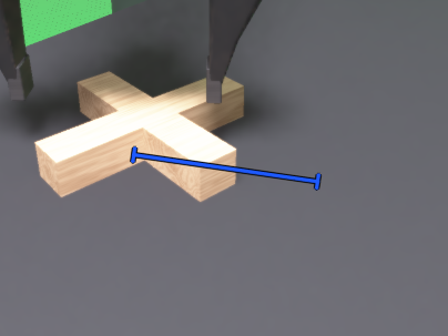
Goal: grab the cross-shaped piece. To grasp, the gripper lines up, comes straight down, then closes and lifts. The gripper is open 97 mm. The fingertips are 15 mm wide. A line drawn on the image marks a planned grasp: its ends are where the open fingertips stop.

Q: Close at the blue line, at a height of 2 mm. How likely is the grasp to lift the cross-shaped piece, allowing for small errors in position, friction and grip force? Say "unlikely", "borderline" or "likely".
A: unlikely
